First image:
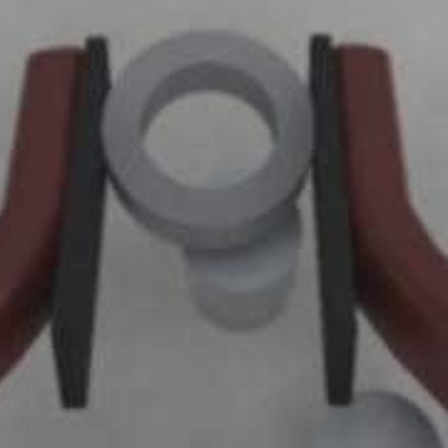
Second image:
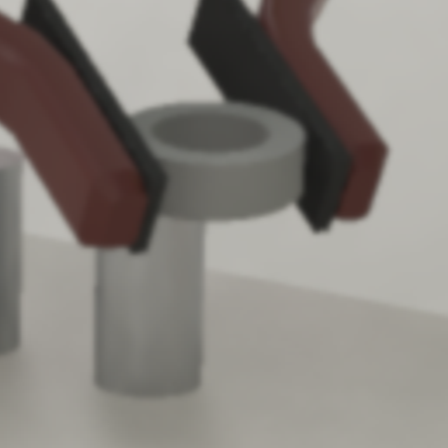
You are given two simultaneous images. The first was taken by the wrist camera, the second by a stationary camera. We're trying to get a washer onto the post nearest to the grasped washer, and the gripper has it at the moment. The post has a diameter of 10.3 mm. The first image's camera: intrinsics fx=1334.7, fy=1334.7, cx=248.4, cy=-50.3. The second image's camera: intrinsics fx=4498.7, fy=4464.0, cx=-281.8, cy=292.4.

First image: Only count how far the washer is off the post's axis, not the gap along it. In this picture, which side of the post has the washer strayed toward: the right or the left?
It has strayed toward the left.
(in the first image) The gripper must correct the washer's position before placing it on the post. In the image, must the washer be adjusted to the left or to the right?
To the right
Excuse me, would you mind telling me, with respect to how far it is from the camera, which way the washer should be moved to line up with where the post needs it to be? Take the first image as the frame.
Nearer the camera
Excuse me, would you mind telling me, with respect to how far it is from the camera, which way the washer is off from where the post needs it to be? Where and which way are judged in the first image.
Too far from the camera
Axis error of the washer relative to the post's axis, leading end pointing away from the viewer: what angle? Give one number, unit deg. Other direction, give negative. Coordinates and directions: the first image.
-6
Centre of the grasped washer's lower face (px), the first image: (208, 151)
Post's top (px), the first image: (240, 228)
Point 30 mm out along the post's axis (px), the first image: (240, 109)
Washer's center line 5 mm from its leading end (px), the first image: (209, 127)
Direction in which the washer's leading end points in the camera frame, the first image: [-0.04, 0.52, 0.85]
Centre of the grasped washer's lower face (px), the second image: (208, 189)
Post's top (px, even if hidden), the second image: (151, 190)
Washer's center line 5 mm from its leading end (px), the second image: (210, 139)
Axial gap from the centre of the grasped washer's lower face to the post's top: 1.3 mm
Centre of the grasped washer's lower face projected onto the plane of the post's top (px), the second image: (207, 203)
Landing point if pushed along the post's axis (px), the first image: (208, 156)
